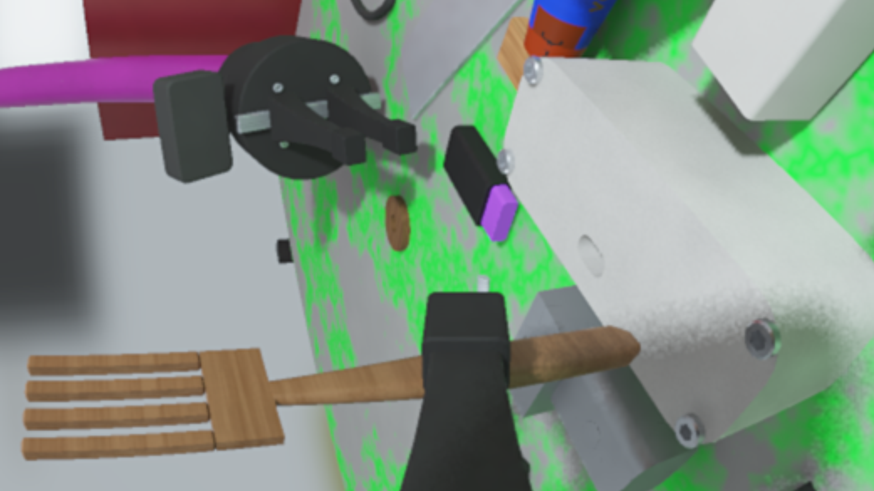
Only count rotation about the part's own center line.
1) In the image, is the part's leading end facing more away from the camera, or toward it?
Away
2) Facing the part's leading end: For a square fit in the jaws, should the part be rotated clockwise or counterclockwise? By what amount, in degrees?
Clockwise, 16°
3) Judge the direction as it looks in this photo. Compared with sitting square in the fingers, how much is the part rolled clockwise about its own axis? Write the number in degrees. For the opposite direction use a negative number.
16
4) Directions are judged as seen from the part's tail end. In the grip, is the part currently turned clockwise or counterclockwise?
Clockwise
